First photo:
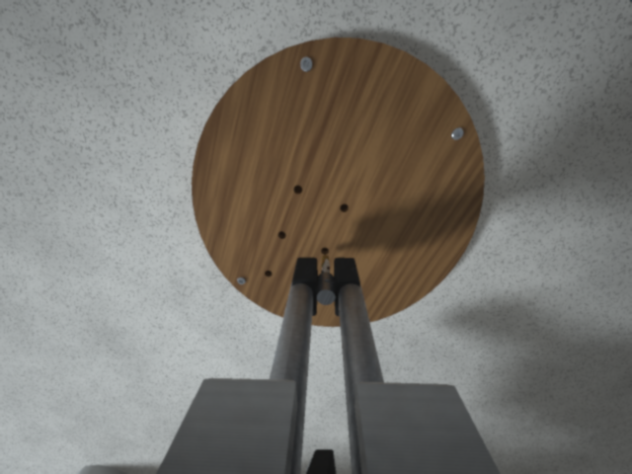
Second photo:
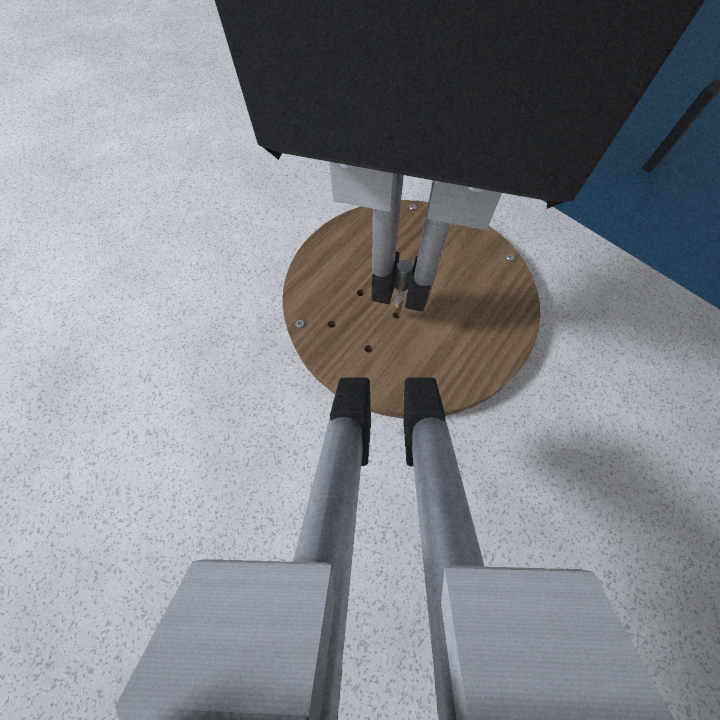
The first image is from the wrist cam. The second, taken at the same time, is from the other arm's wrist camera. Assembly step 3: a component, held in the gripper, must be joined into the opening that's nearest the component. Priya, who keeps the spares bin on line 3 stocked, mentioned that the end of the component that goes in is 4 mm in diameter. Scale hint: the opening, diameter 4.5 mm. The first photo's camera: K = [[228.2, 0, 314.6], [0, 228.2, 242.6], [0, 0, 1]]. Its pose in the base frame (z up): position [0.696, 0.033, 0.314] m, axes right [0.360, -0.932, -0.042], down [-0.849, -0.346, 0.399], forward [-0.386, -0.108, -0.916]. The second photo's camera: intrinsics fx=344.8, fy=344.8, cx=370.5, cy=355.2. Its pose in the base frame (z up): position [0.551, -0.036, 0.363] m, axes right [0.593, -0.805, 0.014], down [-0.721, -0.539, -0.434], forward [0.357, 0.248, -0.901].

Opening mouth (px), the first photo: (324, 250)
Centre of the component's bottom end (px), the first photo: (325, 258)
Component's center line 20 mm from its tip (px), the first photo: (325, 277)
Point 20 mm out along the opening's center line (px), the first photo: (324, 268)
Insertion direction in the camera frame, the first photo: [0.04, -0.40, 0.92]
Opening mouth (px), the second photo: (396, 315)
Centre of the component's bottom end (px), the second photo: (397, 310)
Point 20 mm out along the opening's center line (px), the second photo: (399, 293)
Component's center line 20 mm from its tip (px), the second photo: (401, 287)
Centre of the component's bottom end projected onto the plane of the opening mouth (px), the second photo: (396, 316)
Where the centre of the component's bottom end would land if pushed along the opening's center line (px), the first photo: (325, 252)
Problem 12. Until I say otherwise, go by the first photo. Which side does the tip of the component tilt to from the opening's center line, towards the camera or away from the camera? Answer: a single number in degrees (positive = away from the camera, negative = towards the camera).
1
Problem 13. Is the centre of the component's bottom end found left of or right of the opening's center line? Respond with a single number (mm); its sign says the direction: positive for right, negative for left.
0.2
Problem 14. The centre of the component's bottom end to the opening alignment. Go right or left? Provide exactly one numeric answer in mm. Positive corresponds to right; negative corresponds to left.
-0.2
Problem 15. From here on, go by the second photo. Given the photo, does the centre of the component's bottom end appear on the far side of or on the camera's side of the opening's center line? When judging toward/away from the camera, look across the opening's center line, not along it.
Camera's side
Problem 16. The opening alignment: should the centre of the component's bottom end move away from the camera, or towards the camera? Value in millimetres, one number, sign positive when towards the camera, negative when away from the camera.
-1.1
